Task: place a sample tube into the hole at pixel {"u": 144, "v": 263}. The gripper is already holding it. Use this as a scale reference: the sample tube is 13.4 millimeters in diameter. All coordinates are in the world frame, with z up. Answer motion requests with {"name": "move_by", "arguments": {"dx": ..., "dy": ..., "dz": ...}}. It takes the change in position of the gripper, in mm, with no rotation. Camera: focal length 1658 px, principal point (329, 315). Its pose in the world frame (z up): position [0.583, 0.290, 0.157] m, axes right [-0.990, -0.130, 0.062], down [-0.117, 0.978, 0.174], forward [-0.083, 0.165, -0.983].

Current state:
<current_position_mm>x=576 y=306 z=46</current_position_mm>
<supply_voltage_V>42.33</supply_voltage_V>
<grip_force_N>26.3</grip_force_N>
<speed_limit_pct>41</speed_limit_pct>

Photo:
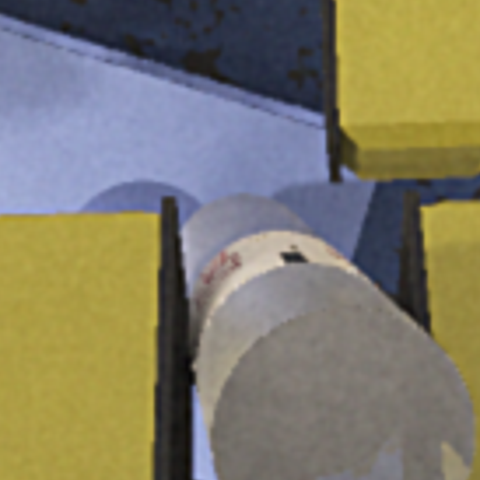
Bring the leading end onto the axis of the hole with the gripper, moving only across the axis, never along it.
{"name": "move_by", "arguments": {"dx": 9, "dy": 2, "dz": 0}}

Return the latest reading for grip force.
26.3 N
